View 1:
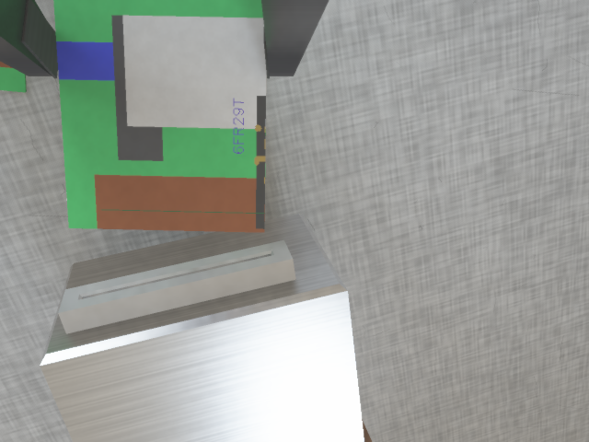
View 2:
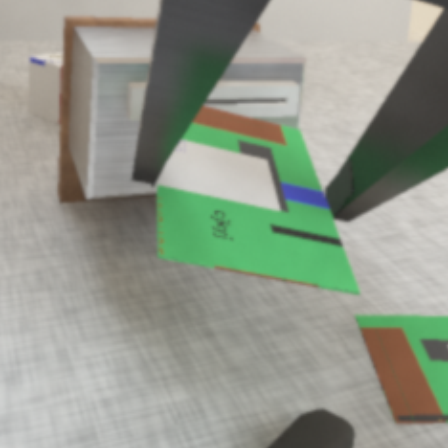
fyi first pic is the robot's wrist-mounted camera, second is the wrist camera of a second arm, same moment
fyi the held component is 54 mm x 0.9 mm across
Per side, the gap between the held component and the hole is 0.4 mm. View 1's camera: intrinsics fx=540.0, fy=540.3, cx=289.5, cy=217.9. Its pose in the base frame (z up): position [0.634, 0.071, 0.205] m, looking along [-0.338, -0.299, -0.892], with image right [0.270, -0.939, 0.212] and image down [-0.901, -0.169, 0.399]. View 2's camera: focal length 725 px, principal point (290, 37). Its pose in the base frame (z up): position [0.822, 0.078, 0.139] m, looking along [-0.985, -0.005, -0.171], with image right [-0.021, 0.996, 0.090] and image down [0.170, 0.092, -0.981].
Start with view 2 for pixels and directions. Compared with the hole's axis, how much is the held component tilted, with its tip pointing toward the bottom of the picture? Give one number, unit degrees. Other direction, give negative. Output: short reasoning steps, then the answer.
Tip at (230, 113)
50 mm back along its center line: (246, 193)
If it were straight, that would be at (283, 161)
The difference has a component of 28.6 px toward the bottom of the picture
At about 3.18 px/mm, that's 28.6 / 3.18 = 9.0 mm
Its tail end leans asin(9.0 / 50) = 10° that way, so its tip points toward the top of the picture
=> -10
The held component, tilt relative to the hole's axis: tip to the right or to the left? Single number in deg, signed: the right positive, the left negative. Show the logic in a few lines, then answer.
Tip at (230, 113)
50 mm back along its center line: (246, 193)
If it were straight, that would be at (283, 161)
The difference has a component of 35.2 px to the left
At about 3.21 px/mm, that's 35.2 / 3.21 = 11.0 mm
Its tail end leans asin(11.0 / 50) = 13° that way, so its tip points to the right
=> 13
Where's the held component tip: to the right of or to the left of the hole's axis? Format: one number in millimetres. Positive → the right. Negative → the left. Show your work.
Tip at (230, 113), hole at (218, 102)
Gap along the axis ≈ 14.4 mm
Pushed straight in, it lands at (218, 102)
Its miss has a component of 0.2 px to the left
Scale that way ≈ 2.57 px/mm
Offset = 0.2 / 2.57 = 0.1 mm
=> -0.1
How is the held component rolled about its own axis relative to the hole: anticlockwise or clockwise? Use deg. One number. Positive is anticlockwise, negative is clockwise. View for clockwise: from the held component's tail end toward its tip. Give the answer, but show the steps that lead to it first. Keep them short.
Across its tip, its midline runs from (160, 95) to (296, 129)
Matched to the hole, that would run from (158, 109) to (300, 116)
So it's rolled about 12° clockwise
=> -12
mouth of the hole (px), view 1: (178, 274)
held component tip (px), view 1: (166, 230)
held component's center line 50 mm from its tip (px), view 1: (161, 40)
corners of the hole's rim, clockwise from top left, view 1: (83, 294), (268, 252), (269, 254), (82, 297)
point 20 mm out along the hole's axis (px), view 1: (161, 211)
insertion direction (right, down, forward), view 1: [0.14, 0.89, 0.43]
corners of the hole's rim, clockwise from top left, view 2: (147, 101), (284, 98), (284, 103), (147, 106)
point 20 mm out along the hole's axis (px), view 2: (235, 118)
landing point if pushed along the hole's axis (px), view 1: (178, 274)
